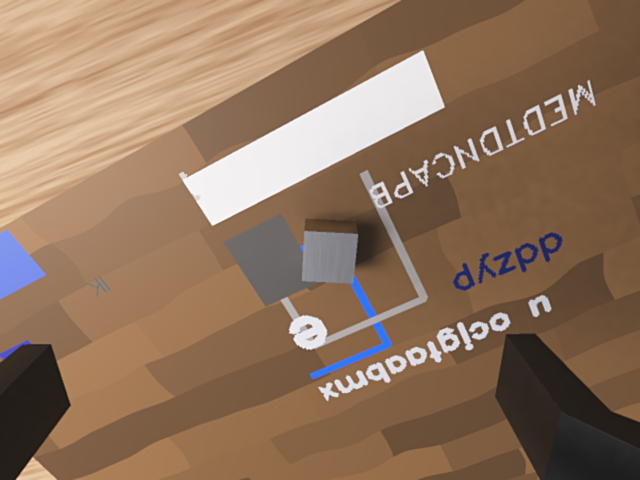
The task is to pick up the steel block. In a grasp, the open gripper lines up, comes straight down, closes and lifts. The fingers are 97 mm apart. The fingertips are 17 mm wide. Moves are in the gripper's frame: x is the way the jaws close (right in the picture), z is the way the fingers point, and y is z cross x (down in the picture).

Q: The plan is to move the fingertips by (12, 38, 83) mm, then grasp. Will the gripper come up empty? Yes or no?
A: Yes

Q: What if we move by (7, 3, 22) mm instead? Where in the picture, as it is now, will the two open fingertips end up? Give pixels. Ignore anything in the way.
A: (136, 331) and (493, 324)

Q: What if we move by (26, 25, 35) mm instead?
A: (223, 361) and (524, 355)

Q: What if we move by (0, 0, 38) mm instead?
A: (132, 291) and (449, 284)
